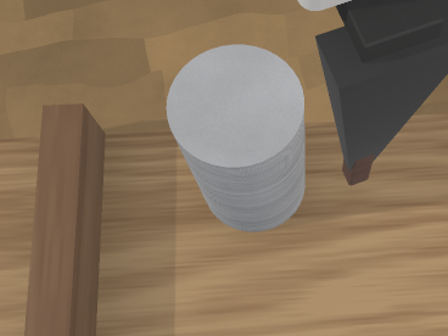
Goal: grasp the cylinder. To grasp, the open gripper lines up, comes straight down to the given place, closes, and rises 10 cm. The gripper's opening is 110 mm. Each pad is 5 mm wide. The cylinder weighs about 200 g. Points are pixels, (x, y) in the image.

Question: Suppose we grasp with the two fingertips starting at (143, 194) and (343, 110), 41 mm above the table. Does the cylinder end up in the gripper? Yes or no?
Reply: Yes
